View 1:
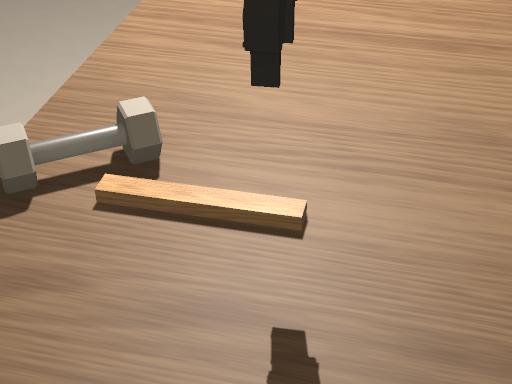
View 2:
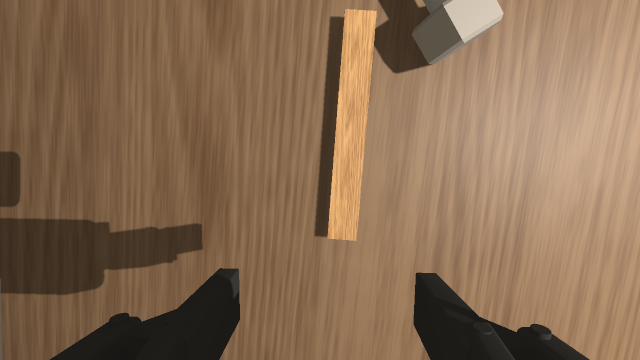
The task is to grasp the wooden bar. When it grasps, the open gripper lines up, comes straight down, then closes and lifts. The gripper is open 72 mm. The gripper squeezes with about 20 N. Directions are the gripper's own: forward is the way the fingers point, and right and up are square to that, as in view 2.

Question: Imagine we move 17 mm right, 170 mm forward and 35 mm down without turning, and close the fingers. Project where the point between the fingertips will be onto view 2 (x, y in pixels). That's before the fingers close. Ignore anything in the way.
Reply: (343, 244)

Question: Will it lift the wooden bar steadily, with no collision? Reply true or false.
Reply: true

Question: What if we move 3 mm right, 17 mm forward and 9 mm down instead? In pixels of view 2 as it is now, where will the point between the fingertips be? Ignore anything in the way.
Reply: (333, 297)

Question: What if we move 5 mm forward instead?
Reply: (326, 291)
